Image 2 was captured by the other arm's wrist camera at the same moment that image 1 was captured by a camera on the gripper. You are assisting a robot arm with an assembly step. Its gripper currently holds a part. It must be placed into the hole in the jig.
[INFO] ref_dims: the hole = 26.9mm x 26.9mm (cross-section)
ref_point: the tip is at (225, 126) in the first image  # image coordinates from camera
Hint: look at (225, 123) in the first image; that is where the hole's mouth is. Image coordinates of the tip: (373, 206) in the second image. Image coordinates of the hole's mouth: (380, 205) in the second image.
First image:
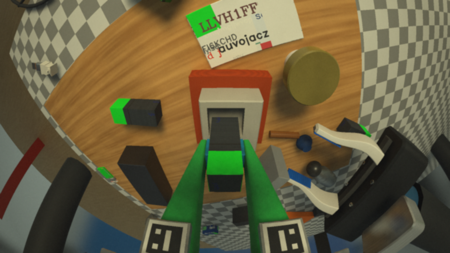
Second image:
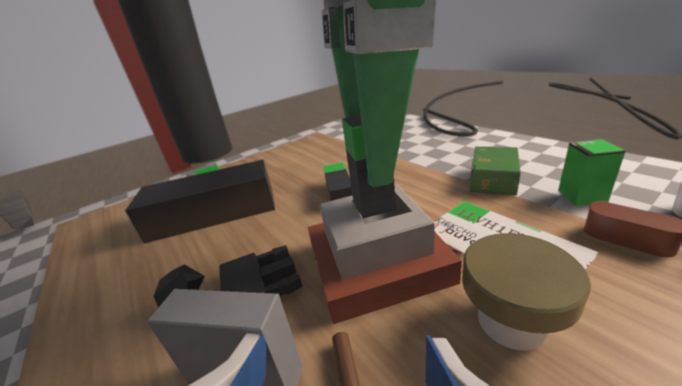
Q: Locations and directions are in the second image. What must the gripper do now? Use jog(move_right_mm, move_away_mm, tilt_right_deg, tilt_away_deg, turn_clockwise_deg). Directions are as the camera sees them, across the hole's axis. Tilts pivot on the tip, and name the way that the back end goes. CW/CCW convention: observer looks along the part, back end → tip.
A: jog(3.6, 0.4, 0, 0, 0)
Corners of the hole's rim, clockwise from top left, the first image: (206, 107), (244, 107), (242, 136), (209, 136)
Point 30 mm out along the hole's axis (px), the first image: (226, 152)
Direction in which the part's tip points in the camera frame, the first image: [0.00, -0.62, 0.78]
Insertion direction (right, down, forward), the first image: [0.00, -0.62, 0.78]
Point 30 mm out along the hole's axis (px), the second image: (375, 156)
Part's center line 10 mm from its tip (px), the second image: (372, 190)
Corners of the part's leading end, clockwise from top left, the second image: (354, 202), (383, 195), (395, 210), (363, 218)
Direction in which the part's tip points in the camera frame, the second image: [0.14, 0.87, 0.48]
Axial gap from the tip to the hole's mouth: 0.2 mm
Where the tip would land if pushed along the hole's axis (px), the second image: (373, 206)
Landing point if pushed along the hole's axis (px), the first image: (225, 126)
